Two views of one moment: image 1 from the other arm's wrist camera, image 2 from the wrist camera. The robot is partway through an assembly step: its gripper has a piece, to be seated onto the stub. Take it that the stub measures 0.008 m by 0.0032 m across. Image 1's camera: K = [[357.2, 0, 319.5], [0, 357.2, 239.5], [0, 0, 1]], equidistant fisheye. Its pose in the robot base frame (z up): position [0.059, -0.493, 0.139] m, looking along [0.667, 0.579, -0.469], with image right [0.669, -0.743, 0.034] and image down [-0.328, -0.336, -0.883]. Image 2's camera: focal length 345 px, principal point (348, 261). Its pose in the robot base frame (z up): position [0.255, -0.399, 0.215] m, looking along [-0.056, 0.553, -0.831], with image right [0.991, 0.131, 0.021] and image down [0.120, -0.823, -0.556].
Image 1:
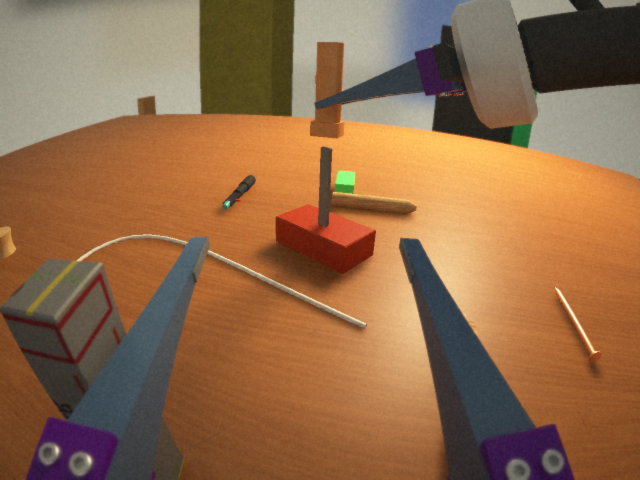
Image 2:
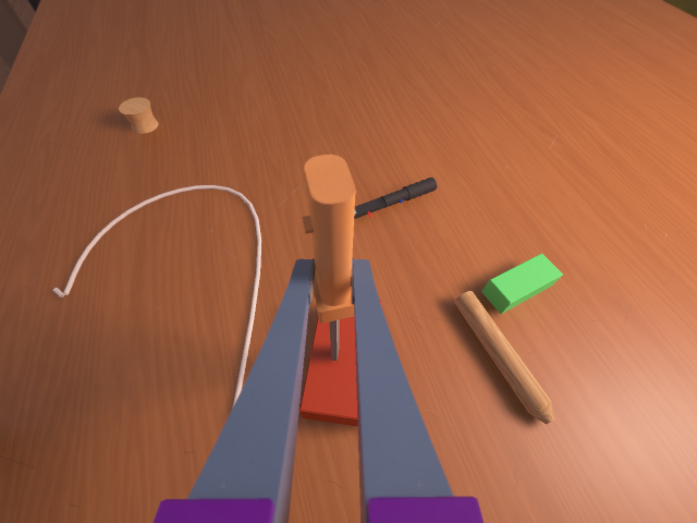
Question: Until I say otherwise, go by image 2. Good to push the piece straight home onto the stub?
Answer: Not yet. Turn the piece 21° clockwise, as seen from its top. Then slide it straight on.
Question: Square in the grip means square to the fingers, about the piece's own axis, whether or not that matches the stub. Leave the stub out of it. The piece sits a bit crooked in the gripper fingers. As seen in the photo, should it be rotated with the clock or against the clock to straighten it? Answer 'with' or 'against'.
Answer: with
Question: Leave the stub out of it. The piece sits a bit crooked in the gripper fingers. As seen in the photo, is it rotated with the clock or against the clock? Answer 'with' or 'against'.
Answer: against
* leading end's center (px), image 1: (327, 135)
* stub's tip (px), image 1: (326, 147)
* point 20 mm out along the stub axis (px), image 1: (327, 118)
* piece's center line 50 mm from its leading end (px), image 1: (330, 62)
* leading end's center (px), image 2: (333, 297)
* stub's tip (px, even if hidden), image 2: (333, 306)
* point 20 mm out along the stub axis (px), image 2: (333, 282)
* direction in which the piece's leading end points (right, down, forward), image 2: [-0.02, 0.56, 0.83]
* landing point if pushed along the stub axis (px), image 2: (333, 306)
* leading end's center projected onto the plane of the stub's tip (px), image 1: (326, 147)
